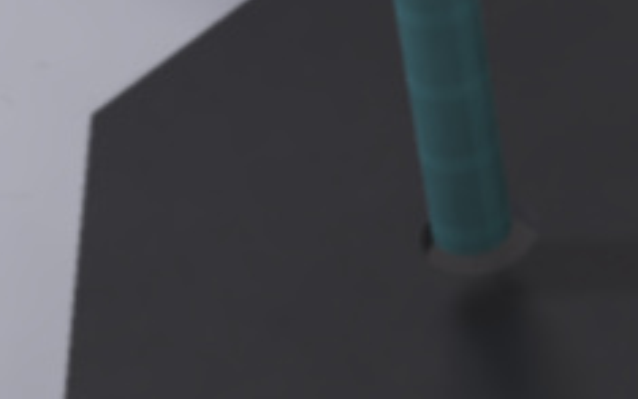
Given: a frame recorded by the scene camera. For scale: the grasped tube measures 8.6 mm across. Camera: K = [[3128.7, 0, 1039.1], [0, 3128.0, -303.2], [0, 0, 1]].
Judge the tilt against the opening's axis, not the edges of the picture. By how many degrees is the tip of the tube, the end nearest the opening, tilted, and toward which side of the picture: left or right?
2° to the left
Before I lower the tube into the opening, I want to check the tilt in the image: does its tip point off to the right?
No
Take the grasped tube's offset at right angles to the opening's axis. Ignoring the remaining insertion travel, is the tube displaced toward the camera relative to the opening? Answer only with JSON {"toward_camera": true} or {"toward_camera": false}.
{"toward_camera": true}
